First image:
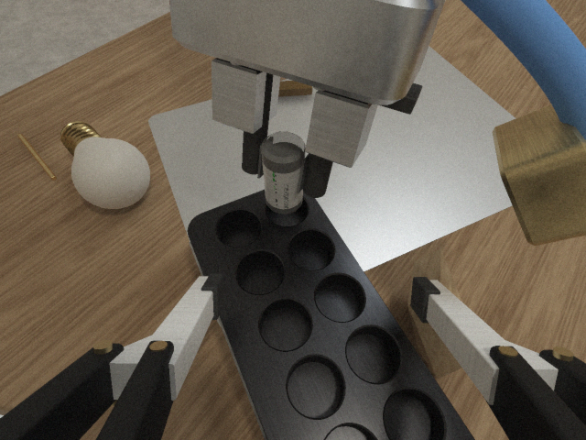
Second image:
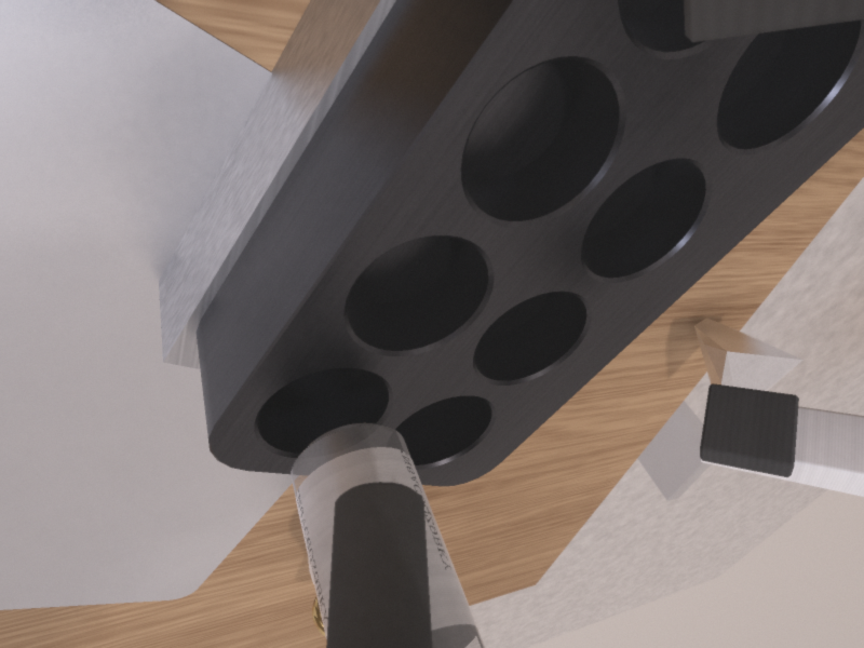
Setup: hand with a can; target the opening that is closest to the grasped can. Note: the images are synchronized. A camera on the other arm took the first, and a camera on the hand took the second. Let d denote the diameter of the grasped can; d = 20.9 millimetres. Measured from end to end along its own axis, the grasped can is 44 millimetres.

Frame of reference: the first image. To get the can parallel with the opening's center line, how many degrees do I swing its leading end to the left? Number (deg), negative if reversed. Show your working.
Leading end at [284, 201]
30 mm back along its center line: [283, 165]
If it were straight, that would be at [283, 165]
The difference has a component of 0.0 px to the left
At about 2.0 px/mm, that's 0.0 / 2.0 = 0.0 mm
Its tail end leans asin(0.0 / 30) = 0° that way
Answer: 0
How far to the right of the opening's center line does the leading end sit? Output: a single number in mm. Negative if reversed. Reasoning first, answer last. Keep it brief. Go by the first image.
Leading end at [284, 201], opening at [287, 207]
Gap along the axis ≈ 8.3 mm
Pushed straight in, it lands at [284, 209]
Its miss has a component of 2.8 px to the left
Scale that way ≈ 1.69 px/mm
Offset = 2.8 / 1.69 = 1.7 mm
Answer: -1.7
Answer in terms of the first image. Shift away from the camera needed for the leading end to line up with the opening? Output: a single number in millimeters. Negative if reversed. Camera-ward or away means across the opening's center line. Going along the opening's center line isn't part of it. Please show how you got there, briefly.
The first image: leading end at [284, 201], opening at [287, 207]
The second image: leading end at [346, 452], opening at [326, 415]
Let g be the gap along the axis, d the offset away from the first image's camera, and s the offset to the right in the first image
s ≈ -1.6 mm
In the first image it looks 4.0 mm out along the axis: 0.58 g + 0.81 d + 0.01 s = 4.0
In the second image it looks 1.6 mm across the axis (right is positive): -0.92 d - 0.4 s = 1.6
Solving: g = 8.4 mm, d = -1.0 mm
Answer: 1.0
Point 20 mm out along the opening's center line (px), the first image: [287, 186]
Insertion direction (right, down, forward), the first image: [-0.01, 0.55, 0.83]
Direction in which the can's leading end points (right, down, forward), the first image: [-0.01, 0.55, 0.83]
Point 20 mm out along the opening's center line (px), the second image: [354, 509]
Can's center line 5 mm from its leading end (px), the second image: [354, 475]
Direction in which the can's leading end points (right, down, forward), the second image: [-0.35, -0.68, 0.65]
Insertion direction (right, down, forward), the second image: [-0.35, -0.68, 0.65]
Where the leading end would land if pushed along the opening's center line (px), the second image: [335, 416]
